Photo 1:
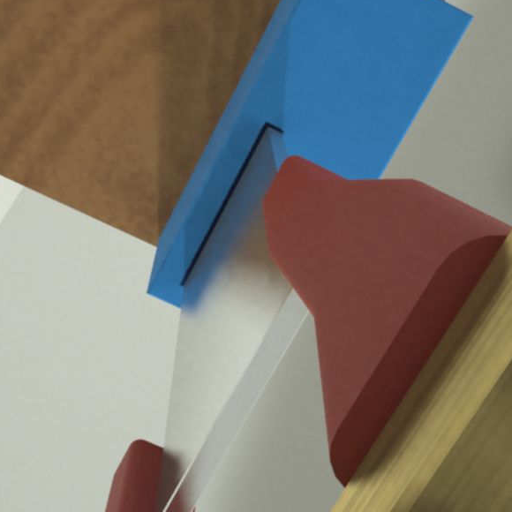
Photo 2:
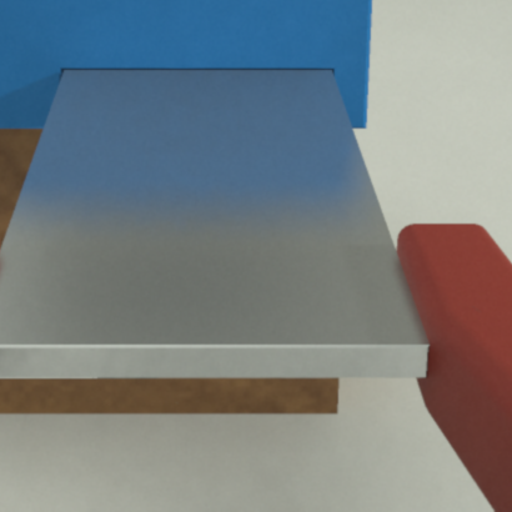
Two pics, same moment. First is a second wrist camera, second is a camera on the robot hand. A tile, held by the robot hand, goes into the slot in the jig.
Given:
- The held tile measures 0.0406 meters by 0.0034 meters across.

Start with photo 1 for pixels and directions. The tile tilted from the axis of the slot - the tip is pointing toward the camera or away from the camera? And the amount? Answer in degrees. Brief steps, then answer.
If it were straight, the tile would be seen about 20° from end-on
It's seen about 20° from end-on
Its rear end leans 20 - 20 = 0°
=> 0°
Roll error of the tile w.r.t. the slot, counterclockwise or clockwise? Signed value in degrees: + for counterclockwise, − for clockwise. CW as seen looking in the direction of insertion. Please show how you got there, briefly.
Across its tip, its midline runs from (224, 208) to (238, 215)
Matched to the slot, that would run from (224, 208) to (238, 215)
So it's rolled about 0°
=> 0
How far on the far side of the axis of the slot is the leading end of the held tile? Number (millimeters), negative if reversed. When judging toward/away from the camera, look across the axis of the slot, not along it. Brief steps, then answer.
Photo 1: tip at (231, 211), slot at (230, 210)
Photo 2: tip at (198, 80), slot at (196, 82)
Let g be the gap along the axis, d the offset away from photo 1's camera, and s the offset to the right in photo 1
s ≈ 0.3 mm
In photo 1 it looks 0.4 mm out along the axis: 0.33 g + 0.94 d = 0.4
In photo 2 it looks -0.3 mm out along the axis: 0.33 g - 0.43 d - 0.84 s = -0.3
Solving: g = 0.3 mm, d = 0.3 mm
=> 0.3
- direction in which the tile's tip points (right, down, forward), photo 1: [0.00, -0.29, 0.96]
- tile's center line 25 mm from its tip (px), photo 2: (198, 143)
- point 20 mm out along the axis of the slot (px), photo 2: (196, 131)
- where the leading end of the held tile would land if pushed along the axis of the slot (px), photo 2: (198, 79)
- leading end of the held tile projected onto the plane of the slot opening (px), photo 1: (231, 211)
